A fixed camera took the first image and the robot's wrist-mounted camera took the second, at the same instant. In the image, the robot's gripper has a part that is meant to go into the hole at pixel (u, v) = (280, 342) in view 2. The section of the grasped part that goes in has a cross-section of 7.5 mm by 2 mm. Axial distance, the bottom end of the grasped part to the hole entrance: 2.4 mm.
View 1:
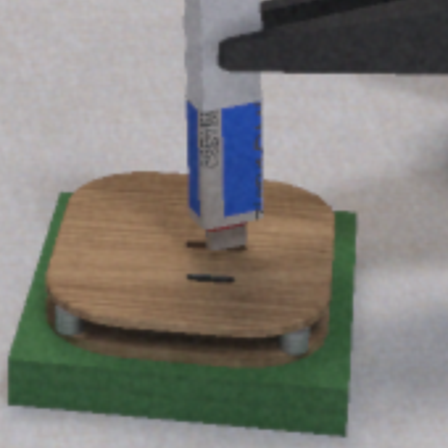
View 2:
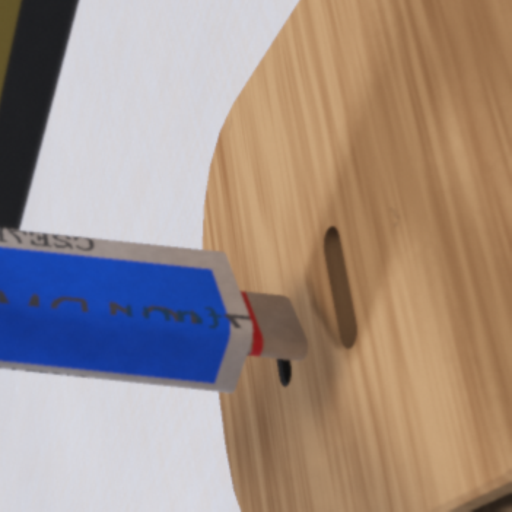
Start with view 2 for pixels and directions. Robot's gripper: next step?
Swing the part's rear end 3° down in the image, pivoting on its tip. Roll it 28° clockwise, as seen from its rear end. Move the part 1 mm down in the image and 9 mm away from the camera. Then push it straight in.
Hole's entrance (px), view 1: (210, 278)
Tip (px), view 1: (226, 245)
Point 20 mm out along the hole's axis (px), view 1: (214, 173)
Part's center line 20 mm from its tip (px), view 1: (224, 141)
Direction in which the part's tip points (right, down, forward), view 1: [0.11, 0.92, 0.38]
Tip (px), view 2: (294, 327)
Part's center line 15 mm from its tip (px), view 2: (119, 309)
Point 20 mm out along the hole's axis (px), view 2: (65, 329)
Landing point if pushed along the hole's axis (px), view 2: (322, 329)
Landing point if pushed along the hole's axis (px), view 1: (226, 257)
